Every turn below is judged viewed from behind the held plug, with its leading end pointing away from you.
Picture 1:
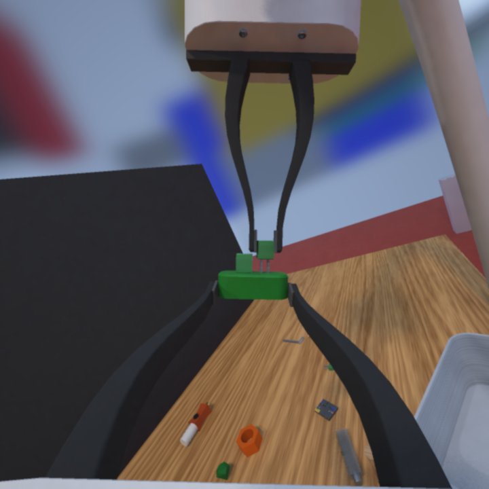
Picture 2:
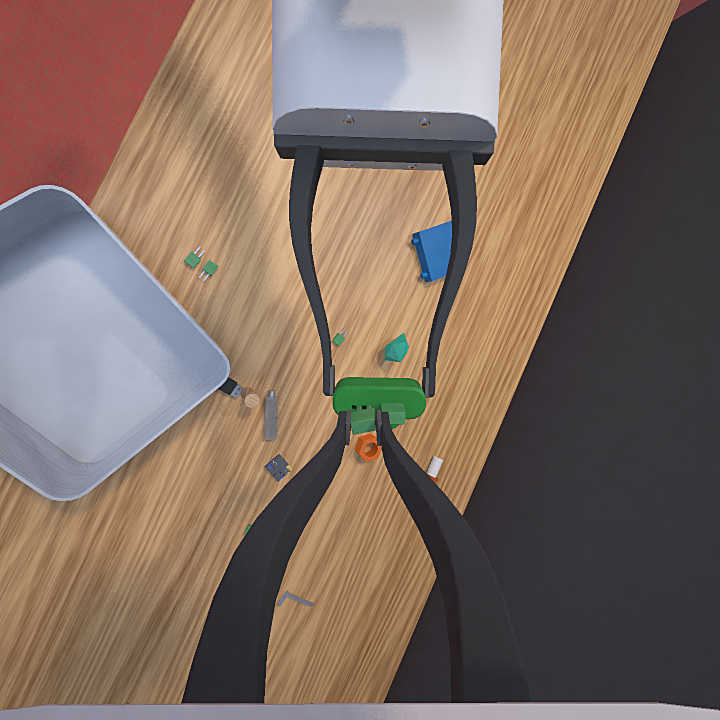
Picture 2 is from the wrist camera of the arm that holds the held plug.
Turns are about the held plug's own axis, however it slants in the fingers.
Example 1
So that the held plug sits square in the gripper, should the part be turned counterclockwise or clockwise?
clockwise
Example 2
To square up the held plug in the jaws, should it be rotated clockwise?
yes
